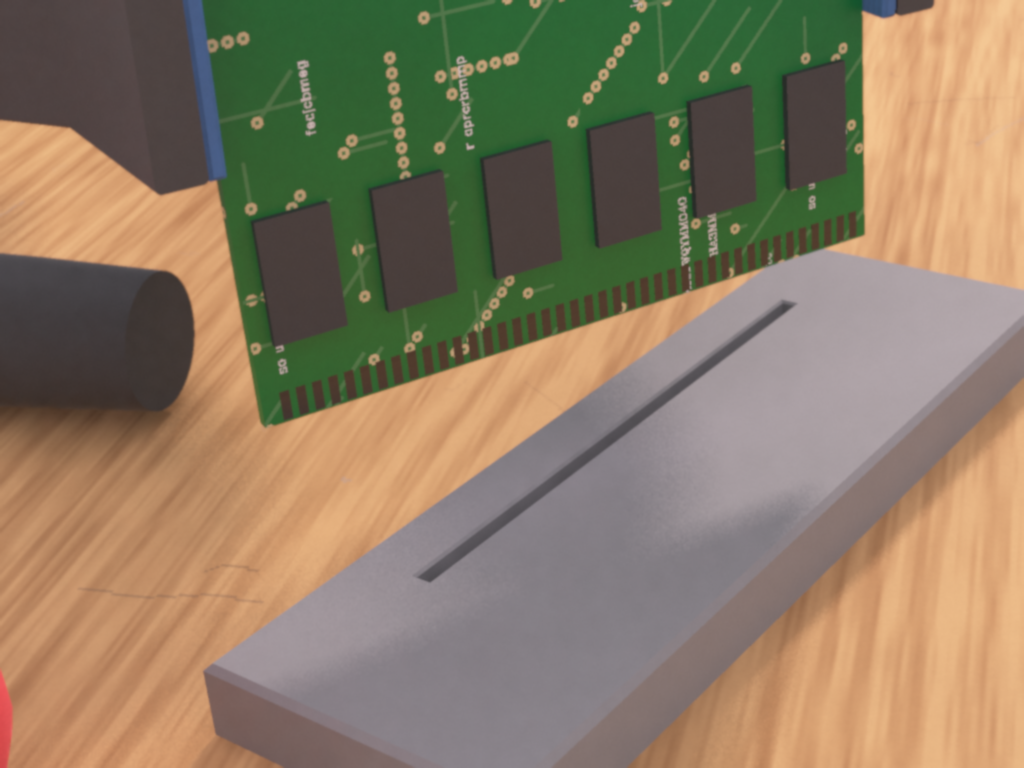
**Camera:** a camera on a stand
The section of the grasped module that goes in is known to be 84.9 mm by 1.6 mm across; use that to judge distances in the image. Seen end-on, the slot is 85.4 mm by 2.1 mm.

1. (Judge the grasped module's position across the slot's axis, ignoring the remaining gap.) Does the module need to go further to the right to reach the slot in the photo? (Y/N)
Y
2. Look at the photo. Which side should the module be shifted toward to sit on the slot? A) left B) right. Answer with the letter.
B
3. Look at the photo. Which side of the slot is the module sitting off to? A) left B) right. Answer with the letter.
A
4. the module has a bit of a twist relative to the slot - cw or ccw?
cw
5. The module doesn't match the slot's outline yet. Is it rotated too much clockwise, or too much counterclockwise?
It's rotated too much clockwise.
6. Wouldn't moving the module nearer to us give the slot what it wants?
No
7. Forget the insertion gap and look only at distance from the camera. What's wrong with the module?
Too close to the camera.
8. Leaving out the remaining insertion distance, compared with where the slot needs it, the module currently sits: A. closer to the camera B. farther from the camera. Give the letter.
A
